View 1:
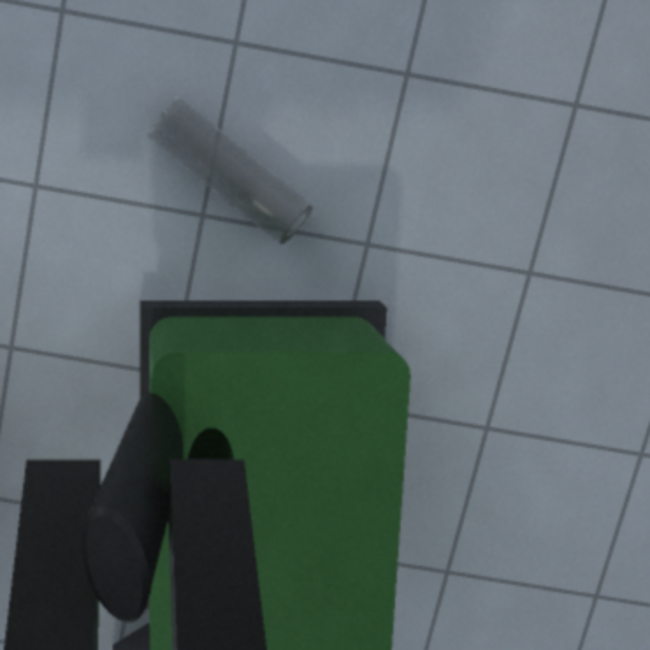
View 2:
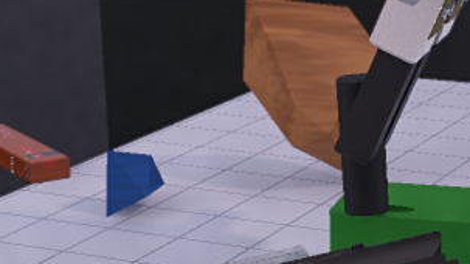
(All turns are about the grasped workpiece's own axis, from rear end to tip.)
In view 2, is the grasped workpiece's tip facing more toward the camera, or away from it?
Away
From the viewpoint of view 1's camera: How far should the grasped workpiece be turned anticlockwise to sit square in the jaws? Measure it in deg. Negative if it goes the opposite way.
-14
